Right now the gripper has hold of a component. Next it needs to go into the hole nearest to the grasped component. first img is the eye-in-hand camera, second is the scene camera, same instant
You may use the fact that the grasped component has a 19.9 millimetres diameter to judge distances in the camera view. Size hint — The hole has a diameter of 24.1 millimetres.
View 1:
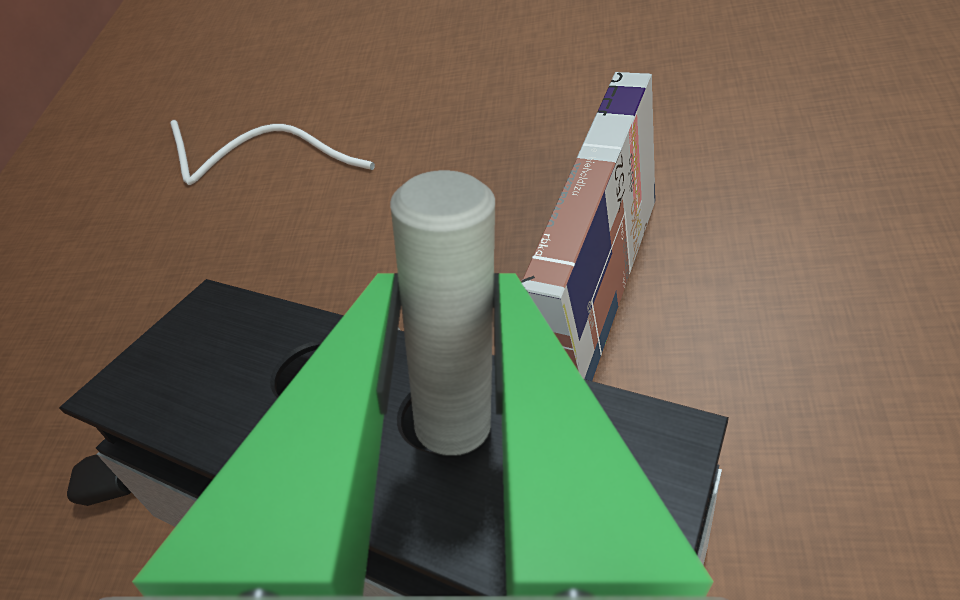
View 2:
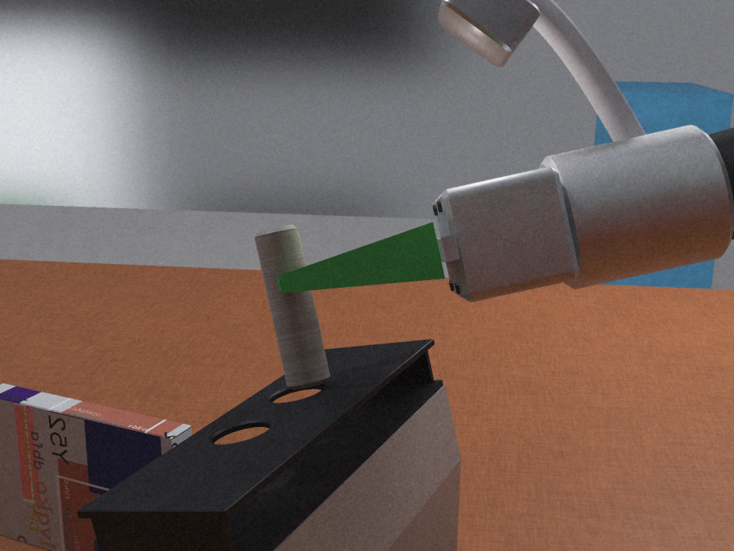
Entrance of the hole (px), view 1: [443, 412]
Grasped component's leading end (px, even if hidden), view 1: [452, 427]
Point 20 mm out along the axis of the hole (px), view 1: [429, 362]
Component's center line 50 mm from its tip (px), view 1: [446, 281]
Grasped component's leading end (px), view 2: [309, 385]
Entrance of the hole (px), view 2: [296, 392]
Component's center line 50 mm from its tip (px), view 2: [285, 276]
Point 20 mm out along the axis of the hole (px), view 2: [286, 349]
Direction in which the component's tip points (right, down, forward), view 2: [0.21, 0.98, 0.02]
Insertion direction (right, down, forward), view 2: [0.21, 0.96, 0.16]
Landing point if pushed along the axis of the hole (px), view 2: [310, 387]
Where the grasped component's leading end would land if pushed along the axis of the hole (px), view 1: [453, 430]

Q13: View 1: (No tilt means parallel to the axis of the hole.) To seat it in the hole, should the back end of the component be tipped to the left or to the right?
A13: left

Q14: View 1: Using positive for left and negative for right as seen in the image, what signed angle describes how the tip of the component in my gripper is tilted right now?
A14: 8°

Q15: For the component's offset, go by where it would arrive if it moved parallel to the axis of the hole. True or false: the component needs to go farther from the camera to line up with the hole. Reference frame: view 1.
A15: True

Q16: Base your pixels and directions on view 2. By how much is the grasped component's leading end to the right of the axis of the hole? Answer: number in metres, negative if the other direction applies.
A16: 0.0066

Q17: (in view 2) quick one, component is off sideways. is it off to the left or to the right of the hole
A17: to the right
